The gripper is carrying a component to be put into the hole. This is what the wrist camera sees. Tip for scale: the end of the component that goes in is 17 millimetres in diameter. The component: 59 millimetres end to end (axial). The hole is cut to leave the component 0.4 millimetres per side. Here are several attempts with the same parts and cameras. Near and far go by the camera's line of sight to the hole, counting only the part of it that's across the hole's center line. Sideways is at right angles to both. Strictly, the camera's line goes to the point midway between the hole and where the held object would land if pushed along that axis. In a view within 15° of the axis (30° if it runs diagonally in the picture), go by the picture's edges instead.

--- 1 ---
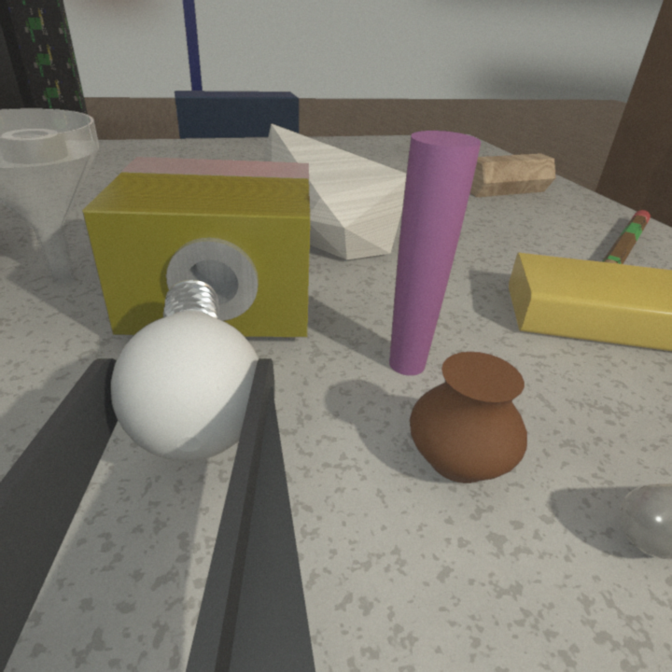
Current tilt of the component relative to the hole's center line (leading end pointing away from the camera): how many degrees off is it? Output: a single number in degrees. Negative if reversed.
-3

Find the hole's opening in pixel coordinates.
(212, 283)

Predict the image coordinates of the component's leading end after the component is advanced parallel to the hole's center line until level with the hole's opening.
(198, 281)

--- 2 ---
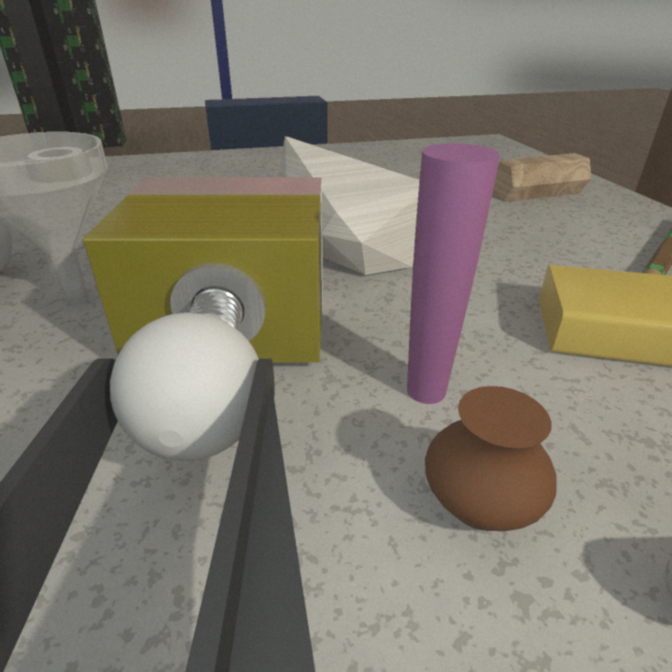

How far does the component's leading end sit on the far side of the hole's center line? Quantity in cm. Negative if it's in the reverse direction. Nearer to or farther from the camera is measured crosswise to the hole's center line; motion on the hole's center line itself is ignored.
0.0

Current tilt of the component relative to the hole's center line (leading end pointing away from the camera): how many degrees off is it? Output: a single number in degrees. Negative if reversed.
0

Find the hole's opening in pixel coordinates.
(217, 309)

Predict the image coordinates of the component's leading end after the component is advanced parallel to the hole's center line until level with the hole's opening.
(217, 309)

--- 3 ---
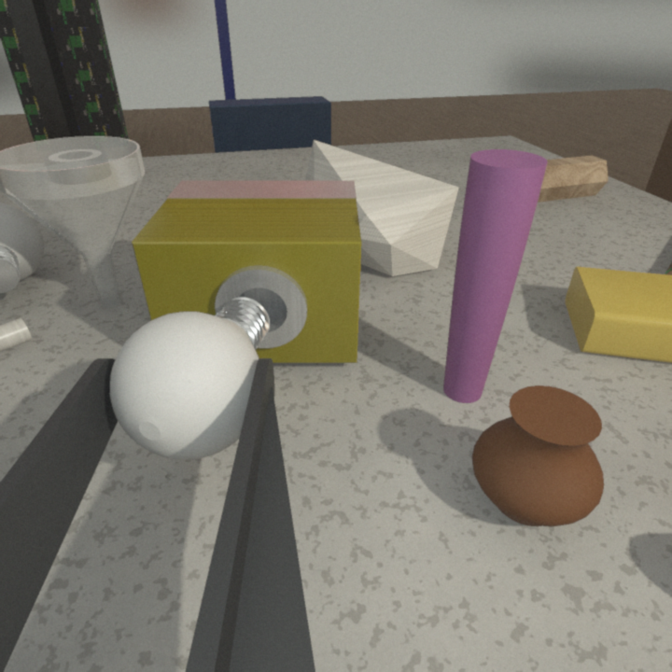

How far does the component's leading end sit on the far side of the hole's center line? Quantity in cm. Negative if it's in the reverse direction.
+0.2

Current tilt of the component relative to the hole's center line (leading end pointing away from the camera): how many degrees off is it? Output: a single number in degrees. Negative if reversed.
0

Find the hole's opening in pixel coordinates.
(261, 311)

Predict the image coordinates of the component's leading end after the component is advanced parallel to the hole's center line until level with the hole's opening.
(249, 312)

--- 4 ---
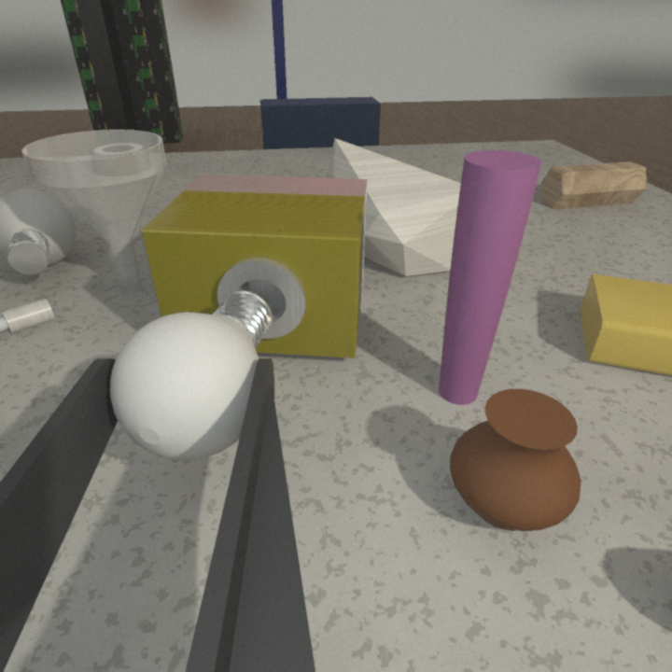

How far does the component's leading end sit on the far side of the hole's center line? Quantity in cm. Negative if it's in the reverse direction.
-0.1

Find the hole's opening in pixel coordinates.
(261, 301)

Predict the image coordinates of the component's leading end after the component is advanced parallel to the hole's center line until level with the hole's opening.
(256, 296)

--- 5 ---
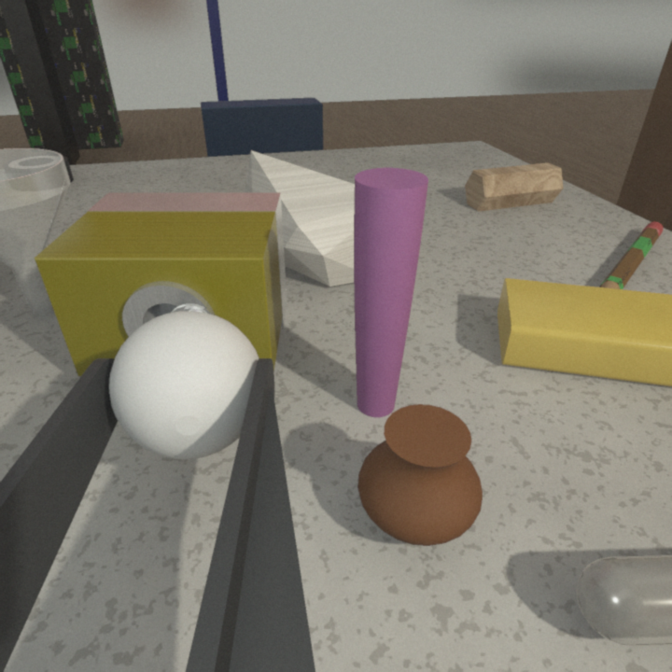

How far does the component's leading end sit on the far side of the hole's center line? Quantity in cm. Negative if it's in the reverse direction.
-0.5

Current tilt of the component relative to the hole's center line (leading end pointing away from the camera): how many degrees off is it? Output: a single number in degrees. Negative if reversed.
+14

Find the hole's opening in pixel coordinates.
(169, 325)

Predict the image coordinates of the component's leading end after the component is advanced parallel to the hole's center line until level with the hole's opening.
(192, 322)

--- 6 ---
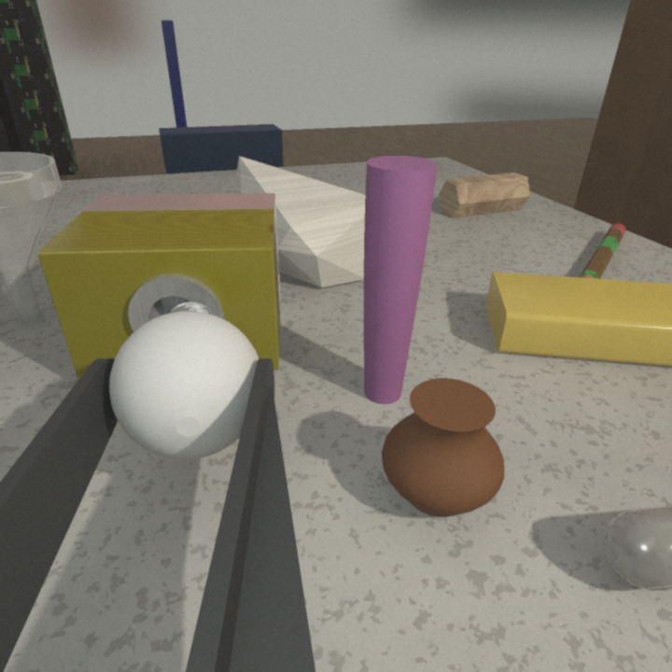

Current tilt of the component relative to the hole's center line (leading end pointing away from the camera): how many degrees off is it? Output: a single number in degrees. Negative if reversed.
+8

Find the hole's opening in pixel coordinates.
(176, 319)

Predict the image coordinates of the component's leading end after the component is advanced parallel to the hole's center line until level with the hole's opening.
(192, 320)

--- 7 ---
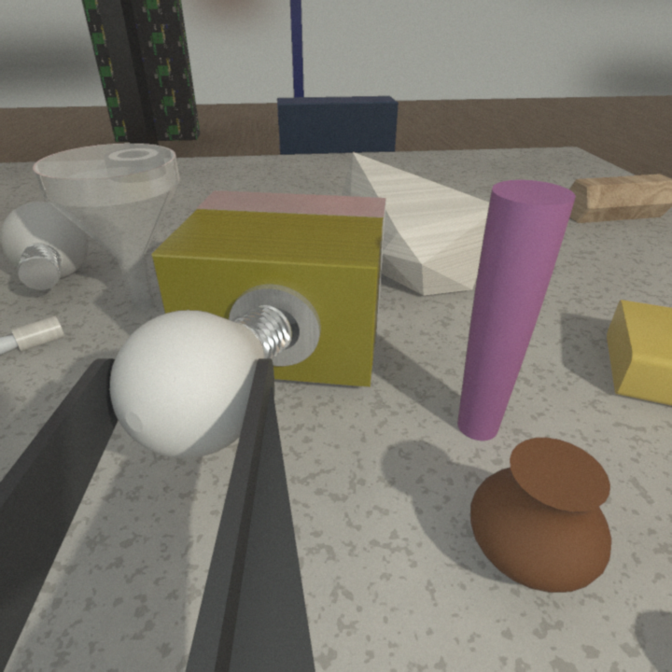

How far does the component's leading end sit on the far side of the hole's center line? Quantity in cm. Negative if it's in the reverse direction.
-0.2

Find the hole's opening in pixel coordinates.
(273, 329)

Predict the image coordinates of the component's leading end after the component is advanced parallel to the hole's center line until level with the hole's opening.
(273, 323)

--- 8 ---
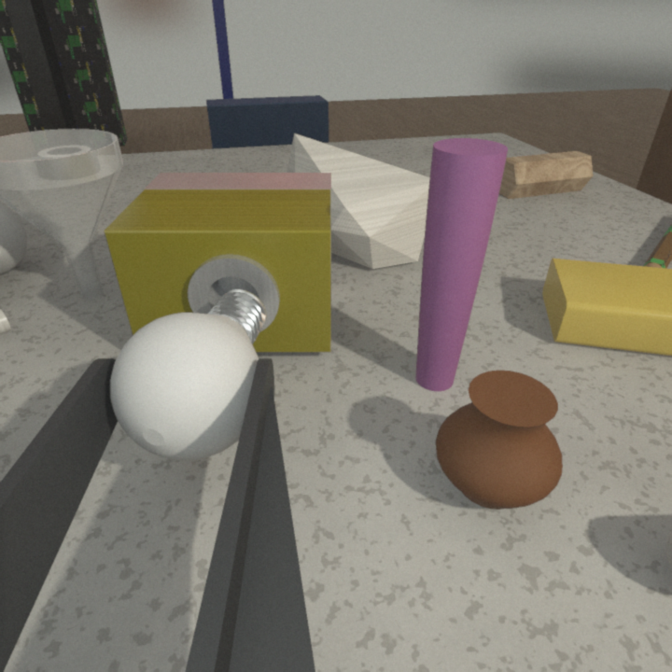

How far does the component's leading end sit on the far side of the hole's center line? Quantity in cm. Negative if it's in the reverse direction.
-0.2

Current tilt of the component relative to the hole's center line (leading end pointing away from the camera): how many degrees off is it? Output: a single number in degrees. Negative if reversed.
-5

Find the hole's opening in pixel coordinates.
(233, 299)

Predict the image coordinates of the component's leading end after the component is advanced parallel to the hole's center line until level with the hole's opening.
(246, 298)
